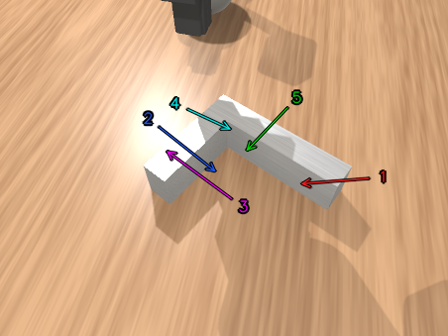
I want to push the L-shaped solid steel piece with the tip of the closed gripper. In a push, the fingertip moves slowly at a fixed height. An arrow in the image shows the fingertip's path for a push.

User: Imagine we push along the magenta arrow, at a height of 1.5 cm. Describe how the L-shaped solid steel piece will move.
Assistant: It slides, and turns clockwise by about 25° (seen from above).
